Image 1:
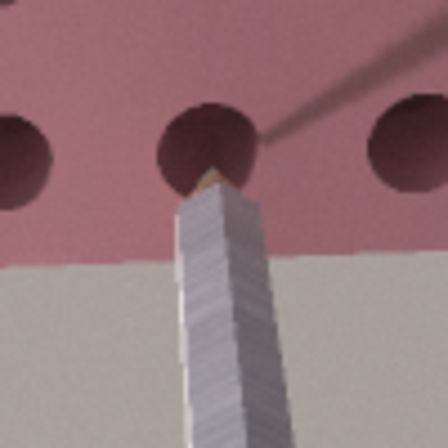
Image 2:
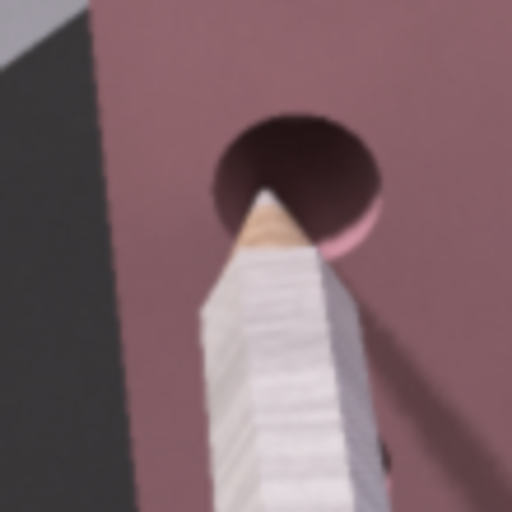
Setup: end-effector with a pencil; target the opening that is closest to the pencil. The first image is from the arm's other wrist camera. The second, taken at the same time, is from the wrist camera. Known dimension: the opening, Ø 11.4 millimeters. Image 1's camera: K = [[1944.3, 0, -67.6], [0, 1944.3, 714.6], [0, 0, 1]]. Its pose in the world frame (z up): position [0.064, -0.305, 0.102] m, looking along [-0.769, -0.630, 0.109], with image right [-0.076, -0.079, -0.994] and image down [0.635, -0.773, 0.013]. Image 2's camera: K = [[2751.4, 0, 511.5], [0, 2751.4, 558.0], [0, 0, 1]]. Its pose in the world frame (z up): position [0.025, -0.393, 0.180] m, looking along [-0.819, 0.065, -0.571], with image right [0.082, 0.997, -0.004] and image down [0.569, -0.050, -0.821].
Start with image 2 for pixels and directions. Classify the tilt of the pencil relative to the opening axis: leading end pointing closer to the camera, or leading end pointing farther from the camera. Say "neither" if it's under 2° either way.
neither
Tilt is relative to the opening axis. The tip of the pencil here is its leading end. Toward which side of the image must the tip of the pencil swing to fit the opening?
Right
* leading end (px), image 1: (212, 172)
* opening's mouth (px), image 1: (209, 153)
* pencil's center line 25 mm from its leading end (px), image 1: (221, 266)
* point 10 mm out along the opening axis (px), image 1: (212, 192)
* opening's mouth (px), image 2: (297, 190)
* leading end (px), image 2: (265, 198)
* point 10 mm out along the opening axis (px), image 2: (300, 261)
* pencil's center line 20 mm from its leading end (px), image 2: (283, 347)
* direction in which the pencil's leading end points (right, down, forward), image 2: [-0.13, -0.57, 0.81]
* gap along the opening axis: 0.2 mm
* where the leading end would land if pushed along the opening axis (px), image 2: (265, 196)
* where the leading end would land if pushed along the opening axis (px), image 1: (212, 172)
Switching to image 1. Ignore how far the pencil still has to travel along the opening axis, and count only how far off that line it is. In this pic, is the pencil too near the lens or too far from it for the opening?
Too far
